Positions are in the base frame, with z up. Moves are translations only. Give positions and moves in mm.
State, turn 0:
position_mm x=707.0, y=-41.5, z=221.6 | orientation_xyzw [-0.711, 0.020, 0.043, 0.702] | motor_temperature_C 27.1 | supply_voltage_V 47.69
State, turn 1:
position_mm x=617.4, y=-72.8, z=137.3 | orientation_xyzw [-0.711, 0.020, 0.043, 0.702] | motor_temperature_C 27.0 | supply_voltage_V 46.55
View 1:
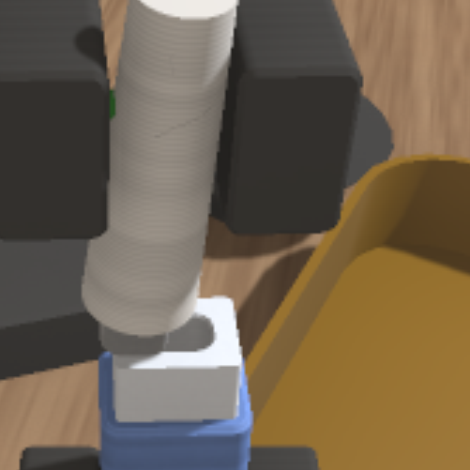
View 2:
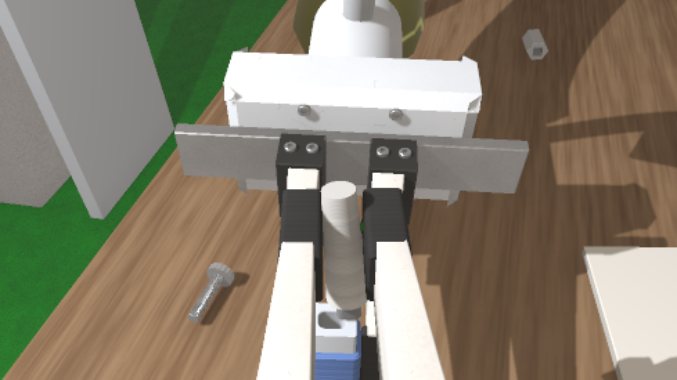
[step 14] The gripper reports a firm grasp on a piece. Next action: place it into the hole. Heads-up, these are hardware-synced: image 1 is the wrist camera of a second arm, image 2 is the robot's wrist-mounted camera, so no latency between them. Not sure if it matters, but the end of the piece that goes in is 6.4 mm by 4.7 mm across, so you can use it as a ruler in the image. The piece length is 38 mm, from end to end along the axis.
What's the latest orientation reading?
[-0.711, 0.020, 0.043, 0.702]
